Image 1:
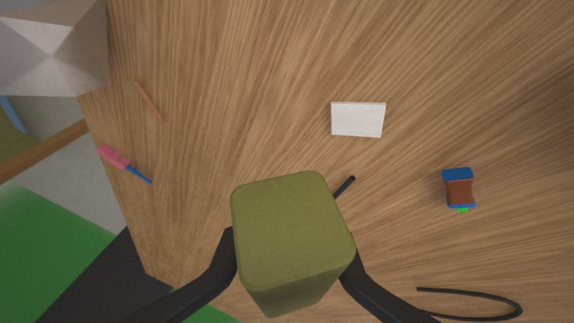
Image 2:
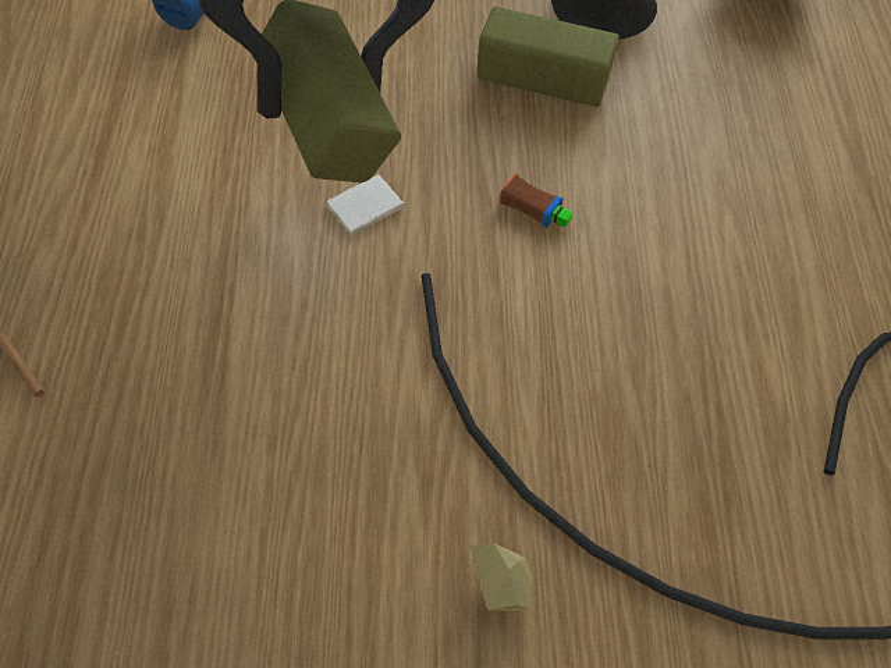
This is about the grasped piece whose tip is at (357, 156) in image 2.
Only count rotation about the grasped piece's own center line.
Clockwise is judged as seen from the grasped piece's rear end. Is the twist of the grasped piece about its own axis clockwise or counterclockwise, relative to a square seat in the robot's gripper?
Counterclockwise
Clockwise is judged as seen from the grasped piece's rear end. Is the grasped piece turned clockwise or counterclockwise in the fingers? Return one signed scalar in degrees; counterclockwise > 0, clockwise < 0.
17
